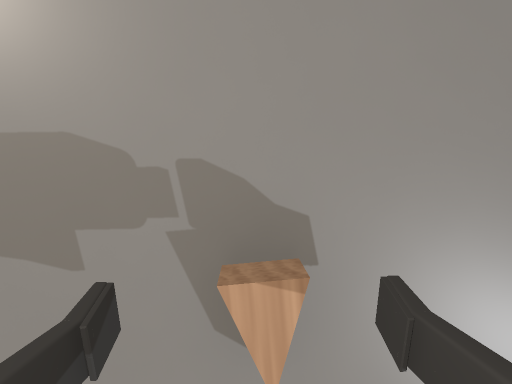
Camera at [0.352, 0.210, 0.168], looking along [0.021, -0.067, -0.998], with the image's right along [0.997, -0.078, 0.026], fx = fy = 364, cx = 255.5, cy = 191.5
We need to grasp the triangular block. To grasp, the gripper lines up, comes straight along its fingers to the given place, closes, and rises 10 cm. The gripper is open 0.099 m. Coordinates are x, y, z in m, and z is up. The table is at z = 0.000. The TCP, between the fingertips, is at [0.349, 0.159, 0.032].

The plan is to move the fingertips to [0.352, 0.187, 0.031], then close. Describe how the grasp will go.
The fingers miss it, and close on air.
